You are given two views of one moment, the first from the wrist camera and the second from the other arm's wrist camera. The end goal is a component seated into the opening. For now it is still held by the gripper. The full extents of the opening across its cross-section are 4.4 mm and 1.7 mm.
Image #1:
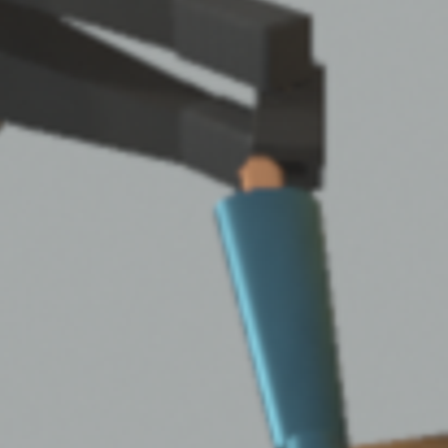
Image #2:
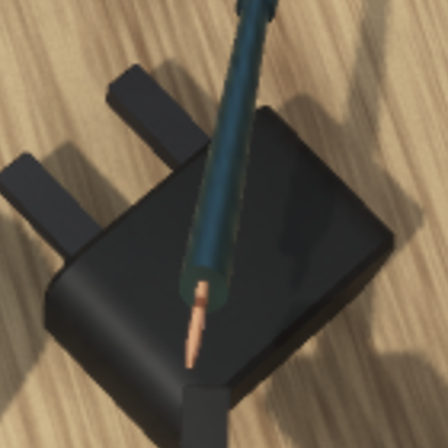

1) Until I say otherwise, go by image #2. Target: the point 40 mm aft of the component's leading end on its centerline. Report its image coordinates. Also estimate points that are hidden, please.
(248, 45)
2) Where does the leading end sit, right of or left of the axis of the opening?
left
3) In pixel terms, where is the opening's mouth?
(206, 394)
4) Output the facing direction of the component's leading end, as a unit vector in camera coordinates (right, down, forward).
[-0.18, 0.95, -0.27]
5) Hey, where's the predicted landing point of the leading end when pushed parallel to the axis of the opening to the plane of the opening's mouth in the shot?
(188, 386)
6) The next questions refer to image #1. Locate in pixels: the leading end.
(259, 161)
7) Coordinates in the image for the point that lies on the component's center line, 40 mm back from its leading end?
(306, 414)
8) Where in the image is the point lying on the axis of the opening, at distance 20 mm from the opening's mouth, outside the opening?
(284, 260)
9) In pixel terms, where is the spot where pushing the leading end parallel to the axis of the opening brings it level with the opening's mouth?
(259, 151)
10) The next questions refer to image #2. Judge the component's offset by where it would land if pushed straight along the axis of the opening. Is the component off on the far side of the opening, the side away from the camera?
No
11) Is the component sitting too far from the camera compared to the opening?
No
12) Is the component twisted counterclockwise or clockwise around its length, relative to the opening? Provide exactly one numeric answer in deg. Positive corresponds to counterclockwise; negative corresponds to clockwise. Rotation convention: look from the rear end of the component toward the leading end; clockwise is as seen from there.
0
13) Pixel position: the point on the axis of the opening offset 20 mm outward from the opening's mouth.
(213, 217)
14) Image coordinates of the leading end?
(189, 364)
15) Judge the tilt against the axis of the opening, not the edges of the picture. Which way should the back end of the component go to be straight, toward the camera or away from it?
Toward the camera, by 7°.
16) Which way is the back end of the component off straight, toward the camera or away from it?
Away from the camera, by 7°.
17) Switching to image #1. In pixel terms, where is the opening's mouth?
(287, 169)
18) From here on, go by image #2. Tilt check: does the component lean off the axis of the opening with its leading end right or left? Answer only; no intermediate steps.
left
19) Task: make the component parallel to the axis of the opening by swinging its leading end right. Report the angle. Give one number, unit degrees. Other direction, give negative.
7
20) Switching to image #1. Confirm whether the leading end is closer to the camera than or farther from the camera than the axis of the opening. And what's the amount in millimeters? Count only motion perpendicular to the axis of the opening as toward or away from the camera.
closer, 1.7 mm
